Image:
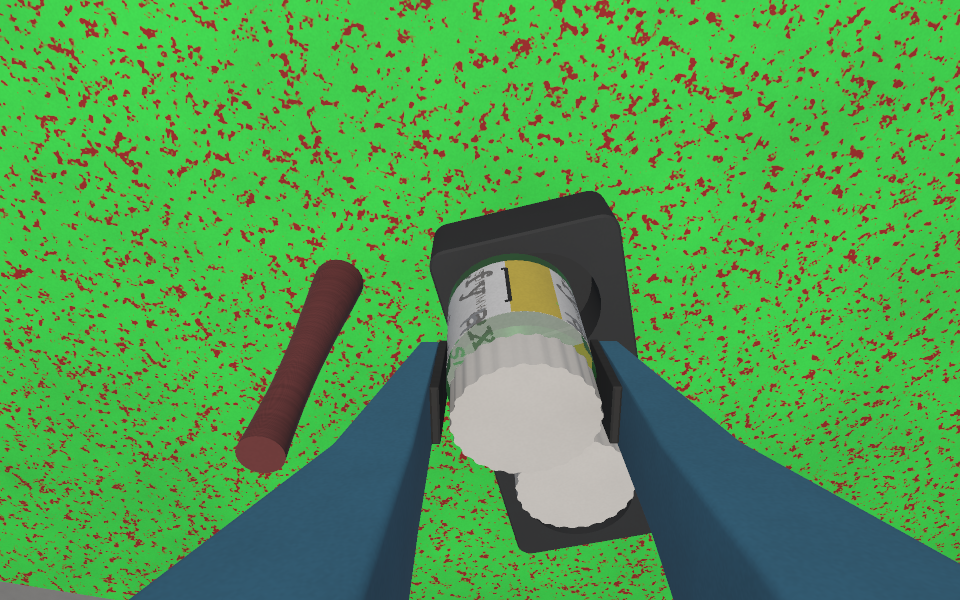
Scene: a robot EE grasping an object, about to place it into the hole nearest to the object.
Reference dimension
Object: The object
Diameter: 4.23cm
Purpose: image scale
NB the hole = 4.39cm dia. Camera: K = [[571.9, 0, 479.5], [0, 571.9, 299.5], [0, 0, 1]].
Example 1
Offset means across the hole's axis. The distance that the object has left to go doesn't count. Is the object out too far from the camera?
No

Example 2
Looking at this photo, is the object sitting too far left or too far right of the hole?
It's sitting too far left.

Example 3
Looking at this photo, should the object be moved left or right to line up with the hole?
It should be moved right.

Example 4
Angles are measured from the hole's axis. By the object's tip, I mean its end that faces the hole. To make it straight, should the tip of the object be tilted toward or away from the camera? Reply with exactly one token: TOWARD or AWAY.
AWAY
